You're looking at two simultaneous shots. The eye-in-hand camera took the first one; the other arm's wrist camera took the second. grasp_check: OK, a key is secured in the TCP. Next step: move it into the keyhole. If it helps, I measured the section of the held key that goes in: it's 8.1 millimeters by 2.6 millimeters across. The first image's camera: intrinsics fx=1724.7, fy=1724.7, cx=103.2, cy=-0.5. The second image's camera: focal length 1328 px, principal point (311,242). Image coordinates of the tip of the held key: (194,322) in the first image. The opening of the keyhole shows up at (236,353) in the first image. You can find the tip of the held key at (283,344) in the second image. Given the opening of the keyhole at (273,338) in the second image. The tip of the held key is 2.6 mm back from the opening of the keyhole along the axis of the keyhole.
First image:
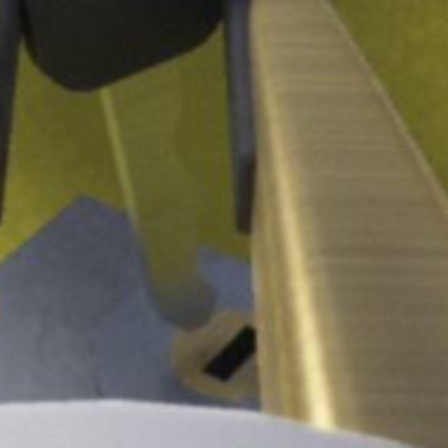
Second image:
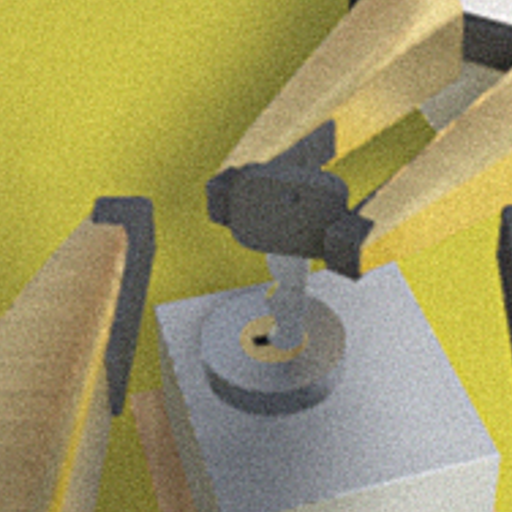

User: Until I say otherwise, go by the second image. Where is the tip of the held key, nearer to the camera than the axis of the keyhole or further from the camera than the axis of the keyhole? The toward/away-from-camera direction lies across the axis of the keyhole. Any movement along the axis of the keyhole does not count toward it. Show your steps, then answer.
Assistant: The second image: tip at (283,344), keyhole at (273,338)
The first image: tip at (194,322), keyhole at (236,353)
Let g be the gap along the axis, d the offset away from the second image's camera, and s the offset to the right in the second image
s ≈ 2.0 mm
In the second image it looks -1.3 mm out along the axis: 0.71 g + 0.71 d = -1.3
In the first image it looks 3.3 mm out along the axis: 0.74 g - 0.52 d - 0.43 s = 3.3
Solving: g = 2.5 mm, d = -4.4 mm
Answer: nearer

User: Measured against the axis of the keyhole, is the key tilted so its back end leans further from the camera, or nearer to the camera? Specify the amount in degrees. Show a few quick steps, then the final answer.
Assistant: If it were straight, the key would be seen about 45° from end-on
It's seen about 35° from end-on
Its back end leans 45 - 35 = 10° nearer to the camera, so its tip points further from the camera
Answer: nearer, 10 degrees

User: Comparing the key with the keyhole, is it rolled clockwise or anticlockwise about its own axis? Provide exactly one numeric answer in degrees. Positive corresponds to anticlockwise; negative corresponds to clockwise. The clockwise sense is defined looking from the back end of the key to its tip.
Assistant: -25

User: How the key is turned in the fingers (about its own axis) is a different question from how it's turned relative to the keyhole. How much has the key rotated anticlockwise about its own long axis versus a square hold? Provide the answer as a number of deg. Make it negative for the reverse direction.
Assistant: 28

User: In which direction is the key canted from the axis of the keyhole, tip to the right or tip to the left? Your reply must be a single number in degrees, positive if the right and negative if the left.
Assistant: -2

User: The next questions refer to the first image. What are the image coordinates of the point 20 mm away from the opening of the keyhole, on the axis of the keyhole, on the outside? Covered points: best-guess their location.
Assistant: (231,202)

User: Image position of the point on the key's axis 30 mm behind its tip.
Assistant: (140,74)

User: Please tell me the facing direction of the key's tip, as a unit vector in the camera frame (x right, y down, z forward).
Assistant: [0.20, 0.89, 0.40]

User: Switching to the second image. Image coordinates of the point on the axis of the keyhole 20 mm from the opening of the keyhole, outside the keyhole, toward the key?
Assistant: (271,266)

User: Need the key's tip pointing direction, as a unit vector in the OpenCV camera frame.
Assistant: [-0.04, 0.63, 0.77]

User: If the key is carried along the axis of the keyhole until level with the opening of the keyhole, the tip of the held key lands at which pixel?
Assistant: (283,353)

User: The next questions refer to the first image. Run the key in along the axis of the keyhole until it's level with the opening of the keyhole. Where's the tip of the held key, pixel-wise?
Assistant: (195,340)

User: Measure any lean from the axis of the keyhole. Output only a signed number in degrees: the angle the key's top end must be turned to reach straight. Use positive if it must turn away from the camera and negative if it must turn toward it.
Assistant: -6

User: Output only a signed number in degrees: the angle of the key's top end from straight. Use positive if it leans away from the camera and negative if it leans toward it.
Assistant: 6
